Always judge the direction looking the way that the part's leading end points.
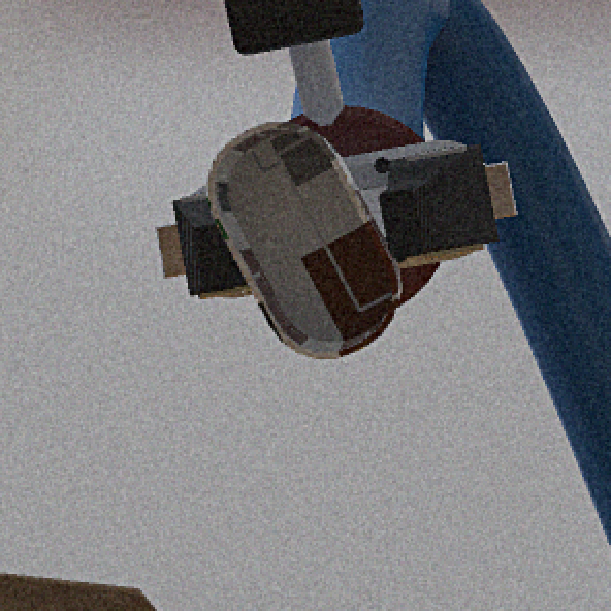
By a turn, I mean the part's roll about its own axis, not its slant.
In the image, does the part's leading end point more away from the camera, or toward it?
toward
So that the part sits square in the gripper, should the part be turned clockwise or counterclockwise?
counterclockwise
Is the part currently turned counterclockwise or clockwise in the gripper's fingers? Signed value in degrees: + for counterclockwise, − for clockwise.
-17
